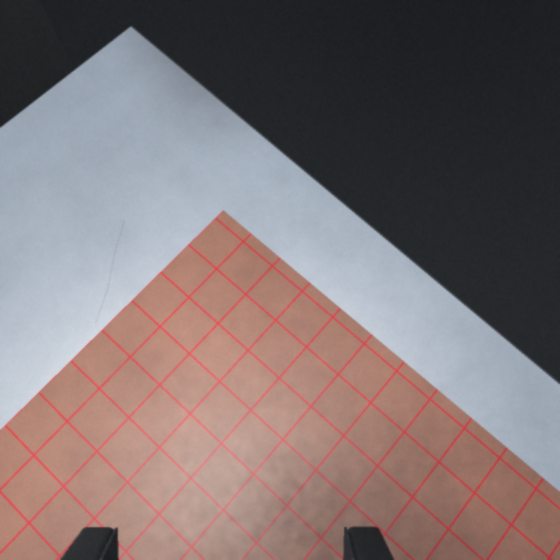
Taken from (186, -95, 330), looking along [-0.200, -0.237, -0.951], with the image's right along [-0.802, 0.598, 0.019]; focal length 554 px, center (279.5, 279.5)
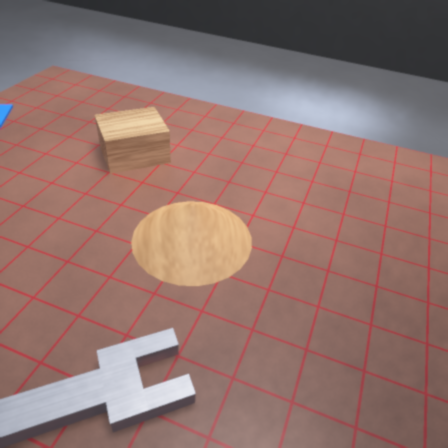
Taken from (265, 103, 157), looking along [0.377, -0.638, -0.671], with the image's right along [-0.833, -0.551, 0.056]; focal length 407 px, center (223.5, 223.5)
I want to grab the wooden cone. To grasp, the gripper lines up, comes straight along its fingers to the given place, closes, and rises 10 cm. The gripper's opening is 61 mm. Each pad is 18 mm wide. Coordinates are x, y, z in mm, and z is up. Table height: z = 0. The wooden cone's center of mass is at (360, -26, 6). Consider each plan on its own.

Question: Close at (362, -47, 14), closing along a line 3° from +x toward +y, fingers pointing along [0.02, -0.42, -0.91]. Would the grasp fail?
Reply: Yes.

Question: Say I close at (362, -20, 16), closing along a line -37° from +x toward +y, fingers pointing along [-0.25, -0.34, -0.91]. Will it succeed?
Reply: No.
